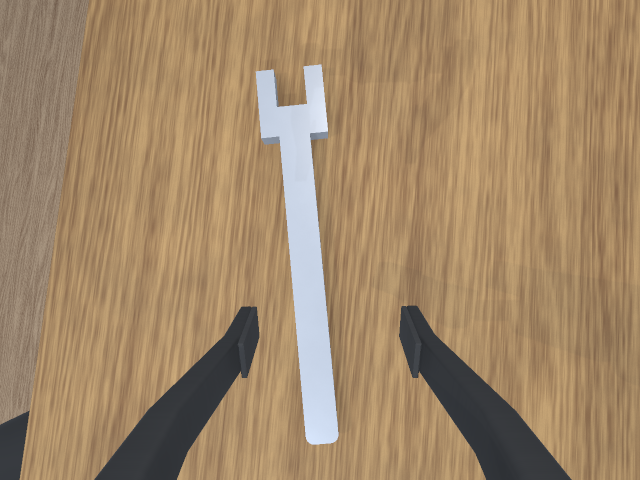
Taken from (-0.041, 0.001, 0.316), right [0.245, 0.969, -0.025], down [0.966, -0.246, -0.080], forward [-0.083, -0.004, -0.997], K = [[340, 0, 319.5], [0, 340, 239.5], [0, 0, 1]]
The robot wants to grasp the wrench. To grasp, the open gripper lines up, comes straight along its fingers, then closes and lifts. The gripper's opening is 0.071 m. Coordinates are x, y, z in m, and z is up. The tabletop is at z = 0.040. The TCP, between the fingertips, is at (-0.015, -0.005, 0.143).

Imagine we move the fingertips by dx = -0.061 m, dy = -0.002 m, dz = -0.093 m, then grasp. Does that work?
Yes
